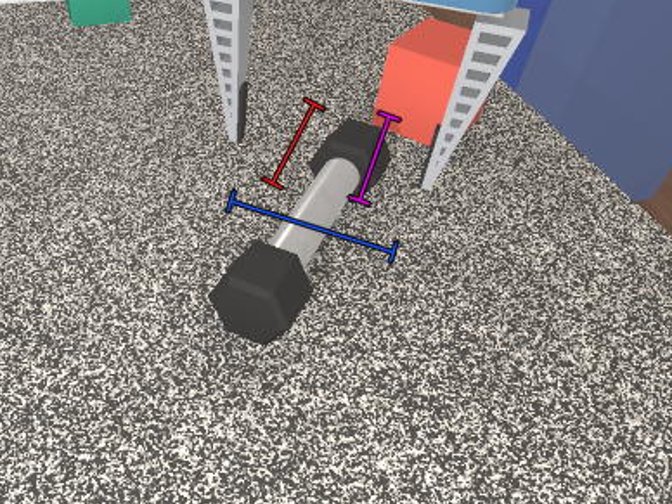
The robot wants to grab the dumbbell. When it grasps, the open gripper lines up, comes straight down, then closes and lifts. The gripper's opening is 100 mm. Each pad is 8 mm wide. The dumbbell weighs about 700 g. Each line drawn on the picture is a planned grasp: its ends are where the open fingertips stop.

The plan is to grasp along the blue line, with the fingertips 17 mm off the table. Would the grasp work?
Yes.
